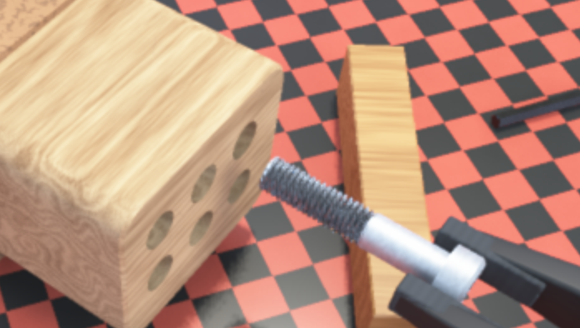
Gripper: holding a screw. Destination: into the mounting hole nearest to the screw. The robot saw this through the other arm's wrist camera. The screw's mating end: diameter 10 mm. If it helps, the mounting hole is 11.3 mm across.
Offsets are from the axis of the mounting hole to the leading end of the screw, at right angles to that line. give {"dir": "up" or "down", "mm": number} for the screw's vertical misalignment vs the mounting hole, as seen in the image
{"dir": "down", "mm": 4.3}

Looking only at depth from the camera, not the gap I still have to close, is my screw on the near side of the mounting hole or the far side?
It's on the near side.

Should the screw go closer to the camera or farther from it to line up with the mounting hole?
Farther

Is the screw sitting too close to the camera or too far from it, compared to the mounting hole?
Too close
